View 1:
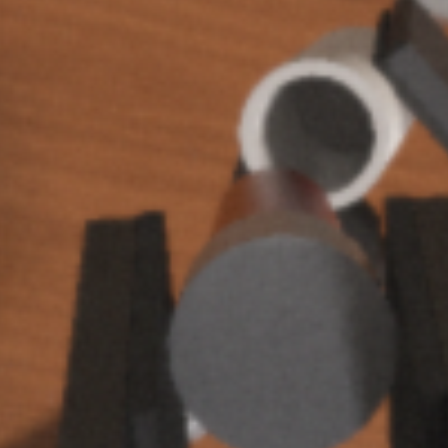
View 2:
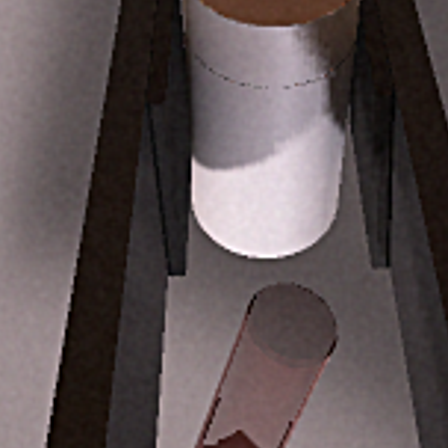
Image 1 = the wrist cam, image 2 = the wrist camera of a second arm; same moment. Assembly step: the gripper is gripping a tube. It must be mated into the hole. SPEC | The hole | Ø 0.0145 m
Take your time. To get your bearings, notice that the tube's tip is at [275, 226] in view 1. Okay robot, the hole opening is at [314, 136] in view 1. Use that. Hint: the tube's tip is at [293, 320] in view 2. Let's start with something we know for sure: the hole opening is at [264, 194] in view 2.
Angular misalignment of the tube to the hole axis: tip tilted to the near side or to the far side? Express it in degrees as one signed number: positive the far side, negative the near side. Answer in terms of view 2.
+4
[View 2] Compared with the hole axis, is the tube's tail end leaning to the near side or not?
Yes
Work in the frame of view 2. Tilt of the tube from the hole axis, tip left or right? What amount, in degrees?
12 deg right
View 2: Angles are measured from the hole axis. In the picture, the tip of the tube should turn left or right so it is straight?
left
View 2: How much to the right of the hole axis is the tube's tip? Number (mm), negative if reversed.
+5
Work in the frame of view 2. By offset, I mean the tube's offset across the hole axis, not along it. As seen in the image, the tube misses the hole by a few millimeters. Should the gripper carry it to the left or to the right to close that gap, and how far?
To the left, 5 mm
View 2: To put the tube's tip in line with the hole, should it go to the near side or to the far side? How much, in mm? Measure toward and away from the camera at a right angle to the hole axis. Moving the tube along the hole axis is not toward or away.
4 mm to the far side
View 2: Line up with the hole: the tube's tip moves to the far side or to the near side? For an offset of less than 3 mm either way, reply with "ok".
Far side
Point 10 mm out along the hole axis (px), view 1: [300, 151]
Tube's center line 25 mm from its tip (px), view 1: [277, 262]
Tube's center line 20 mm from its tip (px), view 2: [260, 396]
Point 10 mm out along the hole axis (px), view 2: [263, 242]
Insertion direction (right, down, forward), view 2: [-0.01, -0.73, -0.69]
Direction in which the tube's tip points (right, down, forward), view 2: [0.20, -0.75, -0.64]
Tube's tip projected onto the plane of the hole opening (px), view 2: [301, 222]
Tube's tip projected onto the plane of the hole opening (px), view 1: [308, 185]
